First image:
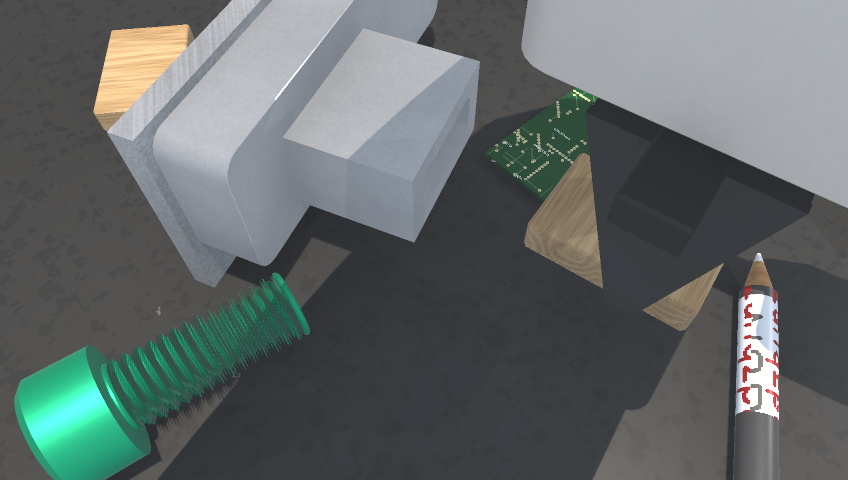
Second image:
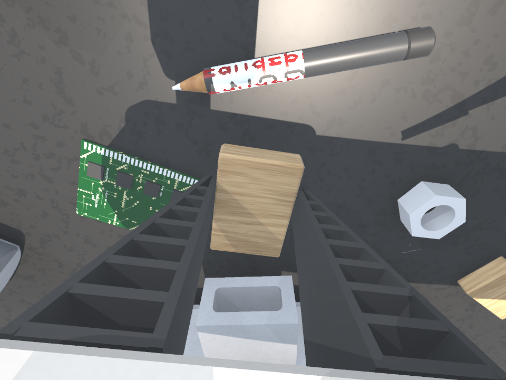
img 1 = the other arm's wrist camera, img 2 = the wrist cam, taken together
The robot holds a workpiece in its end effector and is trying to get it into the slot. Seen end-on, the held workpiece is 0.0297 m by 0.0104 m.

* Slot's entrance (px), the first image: (447, 151)
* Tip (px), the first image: (552, 197)
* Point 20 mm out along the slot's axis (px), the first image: (516, 173)
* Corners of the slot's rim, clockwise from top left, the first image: (470, 93), (467, 128), (423, 211), (423, 179)
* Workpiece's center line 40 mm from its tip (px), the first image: (694, 270)
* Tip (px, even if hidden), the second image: (245, 246)
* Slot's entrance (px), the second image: (247, 298)
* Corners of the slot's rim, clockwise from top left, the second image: (215, 287), (280, 285), (282, 310), (211, 312)
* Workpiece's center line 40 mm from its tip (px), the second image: (260, 165)
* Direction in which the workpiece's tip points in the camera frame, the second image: [-0.15, 0.84, 0.52]
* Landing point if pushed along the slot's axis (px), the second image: (249, 292)
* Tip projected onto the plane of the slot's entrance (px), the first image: (445, 162)
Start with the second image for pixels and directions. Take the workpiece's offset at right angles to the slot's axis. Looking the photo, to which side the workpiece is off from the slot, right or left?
Right
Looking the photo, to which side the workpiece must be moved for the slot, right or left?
Left
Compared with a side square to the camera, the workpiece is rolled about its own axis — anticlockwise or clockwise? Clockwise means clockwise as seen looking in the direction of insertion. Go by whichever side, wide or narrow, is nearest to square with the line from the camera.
Anticlockwise
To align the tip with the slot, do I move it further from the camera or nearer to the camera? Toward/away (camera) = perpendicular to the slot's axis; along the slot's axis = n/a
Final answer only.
Nearer
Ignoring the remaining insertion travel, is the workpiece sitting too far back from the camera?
Yes.
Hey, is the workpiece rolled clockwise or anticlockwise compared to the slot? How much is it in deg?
0°
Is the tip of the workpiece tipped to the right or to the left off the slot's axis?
Left
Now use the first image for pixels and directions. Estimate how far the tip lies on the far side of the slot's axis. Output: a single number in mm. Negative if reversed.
2
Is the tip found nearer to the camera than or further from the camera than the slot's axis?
Further
